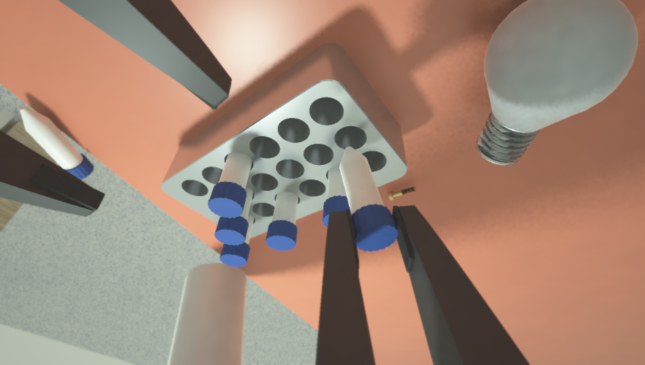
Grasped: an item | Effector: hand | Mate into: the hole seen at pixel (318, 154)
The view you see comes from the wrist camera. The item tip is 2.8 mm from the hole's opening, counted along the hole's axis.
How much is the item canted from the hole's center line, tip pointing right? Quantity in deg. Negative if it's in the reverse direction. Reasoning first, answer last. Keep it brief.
Tip at (348, 149)
50 mm back along its center line: (369, 217)
If it were straight, that would be at (349, 224)
The difference has a component of 20.0 px right
At about 2.21 px/mm, that's 20.0 / 2.21 = 9.0 mm
Its rear end leans asin(9.0 / 50) = 10° that way, so its tip points left
Final answer: -10

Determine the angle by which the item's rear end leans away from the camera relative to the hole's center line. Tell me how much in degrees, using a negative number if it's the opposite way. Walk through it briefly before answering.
Tip at (348, 149)
50 mm back along its center line: (369, 217)
If it were straight, that would be at (349, 224)
The difference has a component of 5.9 px toward the camera
At about 1.24 px/mm, that's 5.9 / 1.24 = 4.8 mm
Its rear end leans asin(4.8 / 50) = 6° that way, so its tip points away from the camera
Final answer: -6

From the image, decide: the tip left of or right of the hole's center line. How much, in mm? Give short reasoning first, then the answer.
Tip at (348, 149), hole at (318, 154)
Gap along the axis ≈ 2.8 mm
Pushed straight in, it lands at (348, 145)
Its miss has a component of 29.7 px right
Scale that way ≈ 1.74 px/mm
Offset = 29.7 / 1.74 = 17.1 mm
Final answer: 17.1 mm right

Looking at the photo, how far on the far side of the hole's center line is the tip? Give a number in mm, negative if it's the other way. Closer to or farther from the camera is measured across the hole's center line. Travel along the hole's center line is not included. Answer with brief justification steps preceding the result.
Tip at (348, 149), hole at (318, 154)
Gap along the axis ≈ 2.8 mm
Pushed straight in, it lands at (348, 145)
Its miss has a component of 10.2 px toward the camera
Scale that way ≈ 1.25 px/mm
Offset = 10.2 / 1.25 = 8.2 mm
Final answer: -8.2

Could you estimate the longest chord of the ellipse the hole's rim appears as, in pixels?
30

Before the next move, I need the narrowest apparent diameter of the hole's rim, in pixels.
22

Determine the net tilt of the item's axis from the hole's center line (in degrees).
12
